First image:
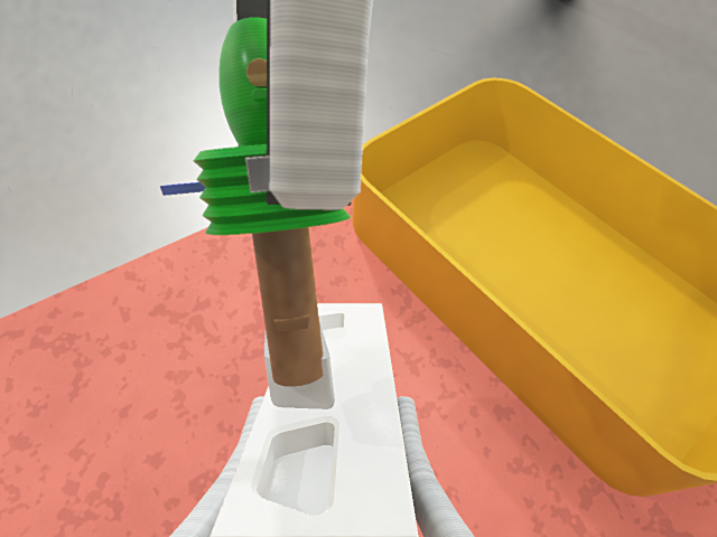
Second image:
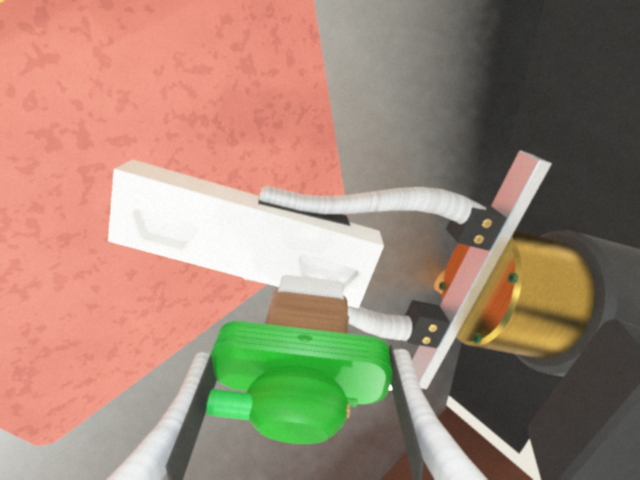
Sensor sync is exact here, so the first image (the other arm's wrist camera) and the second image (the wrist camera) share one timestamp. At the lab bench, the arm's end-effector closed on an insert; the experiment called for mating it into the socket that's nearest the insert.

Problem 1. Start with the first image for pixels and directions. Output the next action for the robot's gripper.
Swing the insert's tail end 5 degrees right, pivoting on its tip. Roll it 11 degrees clockwise, as seen from its tail end. Shift the insert 0.9 mm left and 5.8 mm toward the camera. Then guide it straight in.
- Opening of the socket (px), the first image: [298, 457]
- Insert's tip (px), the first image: [300, 382]
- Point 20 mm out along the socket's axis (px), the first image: [294, 361]
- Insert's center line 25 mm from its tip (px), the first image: [284, 258]
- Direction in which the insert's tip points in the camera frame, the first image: [0.09, 0.97, 0.23]
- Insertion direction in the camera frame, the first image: [0.00, 0.97, 0.25]
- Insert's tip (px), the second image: [311, 288]
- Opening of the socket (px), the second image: [326, 276]
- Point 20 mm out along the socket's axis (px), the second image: [325, 302]
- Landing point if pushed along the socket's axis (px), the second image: [312, 272]
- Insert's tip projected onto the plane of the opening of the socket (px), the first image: [302, 438]
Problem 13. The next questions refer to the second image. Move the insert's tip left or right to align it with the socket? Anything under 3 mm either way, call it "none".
Right
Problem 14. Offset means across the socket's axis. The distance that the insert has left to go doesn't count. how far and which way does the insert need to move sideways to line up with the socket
5.7 mm right
